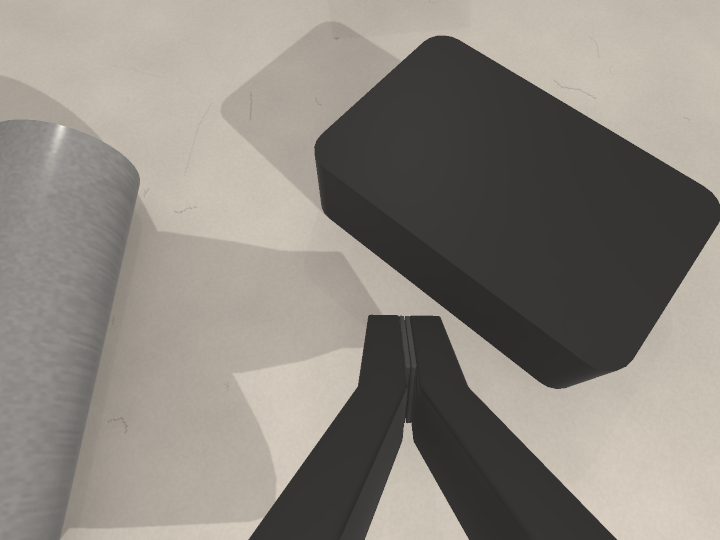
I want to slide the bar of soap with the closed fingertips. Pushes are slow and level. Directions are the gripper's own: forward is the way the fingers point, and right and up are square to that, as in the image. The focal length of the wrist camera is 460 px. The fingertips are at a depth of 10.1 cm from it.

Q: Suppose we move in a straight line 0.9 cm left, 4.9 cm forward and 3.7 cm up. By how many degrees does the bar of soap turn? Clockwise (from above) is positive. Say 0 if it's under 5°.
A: 30

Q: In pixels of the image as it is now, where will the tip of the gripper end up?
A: (363, 119)

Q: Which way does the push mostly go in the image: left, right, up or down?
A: up
